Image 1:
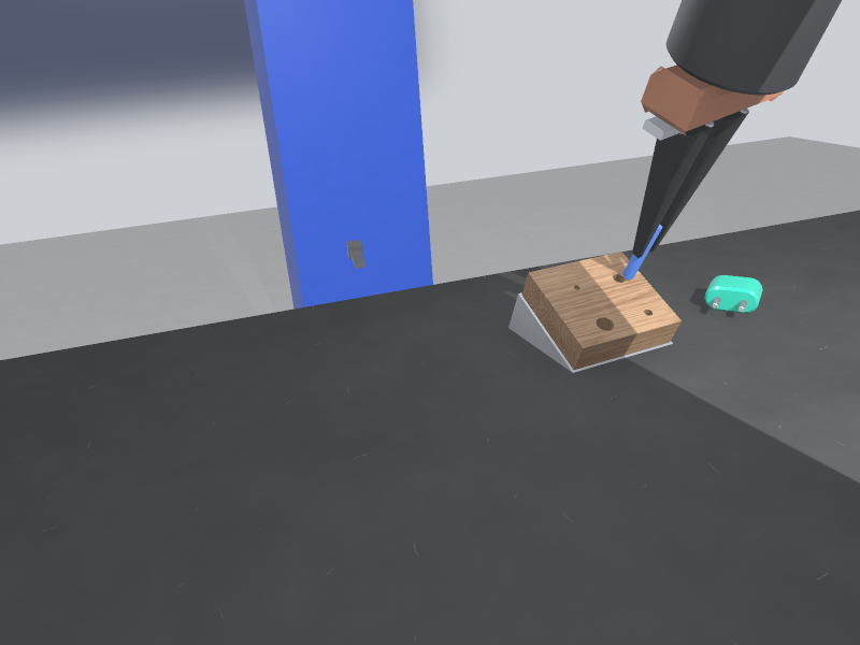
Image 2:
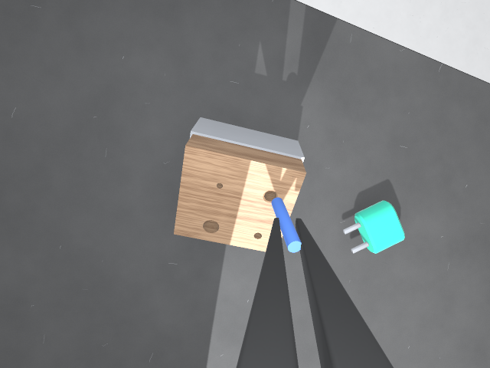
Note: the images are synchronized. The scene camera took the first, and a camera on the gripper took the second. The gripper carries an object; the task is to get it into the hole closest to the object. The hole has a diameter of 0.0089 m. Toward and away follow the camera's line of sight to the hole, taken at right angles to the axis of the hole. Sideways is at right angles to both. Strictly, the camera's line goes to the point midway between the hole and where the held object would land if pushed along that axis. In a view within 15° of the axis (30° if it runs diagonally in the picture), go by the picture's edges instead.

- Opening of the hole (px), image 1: (619, 277)
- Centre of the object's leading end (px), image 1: (627, 276)
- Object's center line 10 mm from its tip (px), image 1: (633, 265)
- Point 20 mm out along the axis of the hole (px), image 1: (628, 257)
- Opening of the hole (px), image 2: (270, 196)
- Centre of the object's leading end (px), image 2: (277, 202)
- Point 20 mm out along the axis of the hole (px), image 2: (271, 212)
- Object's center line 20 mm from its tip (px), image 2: (283, 219)
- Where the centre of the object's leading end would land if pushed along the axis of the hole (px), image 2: (276, 200)
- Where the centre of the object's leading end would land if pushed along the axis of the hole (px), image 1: (627, 278)

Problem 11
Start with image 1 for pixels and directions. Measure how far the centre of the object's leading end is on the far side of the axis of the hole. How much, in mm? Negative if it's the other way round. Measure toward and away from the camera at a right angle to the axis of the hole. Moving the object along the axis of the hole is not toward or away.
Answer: 3

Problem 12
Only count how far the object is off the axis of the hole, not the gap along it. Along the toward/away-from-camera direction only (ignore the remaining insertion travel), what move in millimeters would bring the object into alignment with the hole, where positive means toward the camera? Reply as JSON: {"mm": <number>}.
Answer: {"mm": 3}

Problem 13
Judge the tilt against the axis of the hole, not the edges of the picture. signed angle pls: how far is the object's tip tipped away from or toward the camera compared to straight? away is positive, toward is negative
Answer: -8°

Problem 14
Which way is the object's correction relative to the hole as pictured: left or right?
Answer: Left

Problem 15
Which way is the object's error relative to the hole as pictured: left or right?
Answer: Right

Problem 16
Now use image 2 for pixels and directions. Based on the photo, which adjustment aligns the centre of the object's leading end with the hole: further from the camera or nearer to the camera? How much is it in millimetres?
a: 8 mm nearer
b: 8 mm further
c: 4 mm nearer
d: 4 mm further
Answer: c

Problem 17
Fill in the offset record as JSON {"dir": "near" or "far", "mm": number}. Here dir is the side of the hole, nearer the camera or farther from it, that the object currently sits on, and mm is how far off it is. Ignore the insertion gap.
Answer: {"dir": "far", "mm": 4}

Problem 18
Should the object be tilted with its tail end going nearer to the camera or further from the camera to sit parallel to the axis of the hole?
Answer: Nearer

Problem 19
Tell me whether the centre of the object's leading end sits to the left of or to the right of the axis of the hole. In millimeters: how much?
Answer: Right, 4 mm

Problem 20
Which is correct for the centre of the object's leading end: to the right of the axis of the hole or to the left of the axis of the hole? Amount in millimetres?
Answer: Right, 4 mm
